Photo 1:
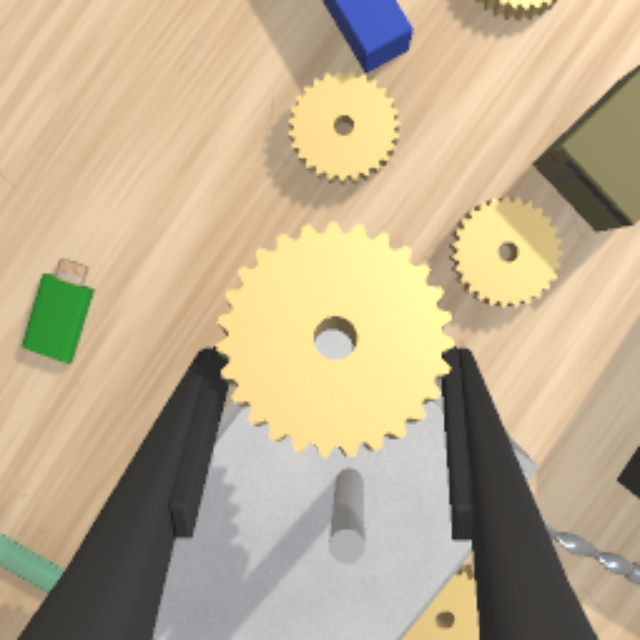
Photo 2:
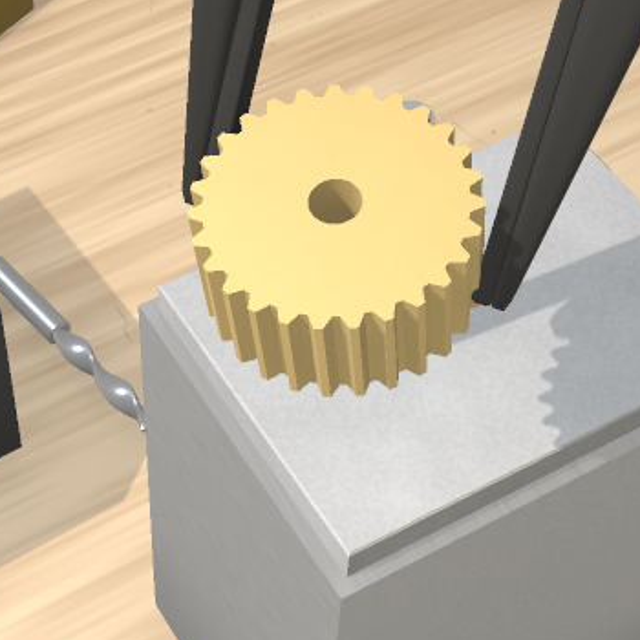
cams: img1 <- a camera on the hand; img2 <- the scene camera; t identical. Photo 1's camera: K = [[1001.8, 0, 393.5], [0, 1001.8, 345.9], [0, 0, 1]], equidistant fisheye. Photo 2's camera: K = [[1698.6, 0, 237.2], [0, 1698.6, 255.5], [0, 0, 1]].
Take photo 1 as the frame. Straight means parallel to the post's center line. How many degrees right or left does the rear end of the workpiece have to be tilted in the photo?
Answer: 2.8° left.

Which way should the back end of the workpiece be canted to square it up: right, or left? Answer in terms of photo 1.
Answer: It should be canted left.

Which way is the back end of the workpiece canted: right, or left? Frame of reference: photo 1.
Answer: It's canted right.

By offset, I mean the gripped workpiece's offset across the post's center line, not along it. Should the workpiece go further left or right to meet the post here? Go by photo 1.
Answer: right

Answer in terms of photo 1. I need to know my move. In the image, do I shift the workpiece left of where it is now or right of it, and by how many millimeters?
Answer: Right of it, 1.9 mm

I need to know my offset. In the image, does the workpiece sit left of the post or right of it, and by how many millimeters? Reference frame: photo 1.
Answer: Left of it, 1.9 mm

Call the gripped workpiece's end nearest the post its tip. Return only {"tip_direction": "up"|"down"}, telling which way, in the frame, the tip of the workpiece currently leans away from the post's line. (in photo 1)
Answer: {"tip_direction": "down"}

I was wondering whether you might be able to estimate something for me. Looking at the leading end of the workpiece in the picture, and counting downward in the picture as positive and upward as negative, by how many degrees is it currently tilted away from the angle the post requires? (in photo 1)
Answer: +10.0°

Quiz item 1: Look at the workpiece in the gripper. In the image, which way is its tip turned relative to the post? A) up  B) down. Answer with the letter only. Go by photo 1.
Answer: B

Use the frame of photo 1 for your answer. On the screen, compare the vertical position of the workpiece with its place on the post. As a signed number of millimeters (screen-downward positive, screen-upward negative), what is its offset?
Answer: -32.4 mm

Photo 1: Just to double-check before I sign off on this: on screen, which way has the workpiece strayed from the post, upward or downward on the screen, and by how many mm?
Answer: Upward, 32.4 mm

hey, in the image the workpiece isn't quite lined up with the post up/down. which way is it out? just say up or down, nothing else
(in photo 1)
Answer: up
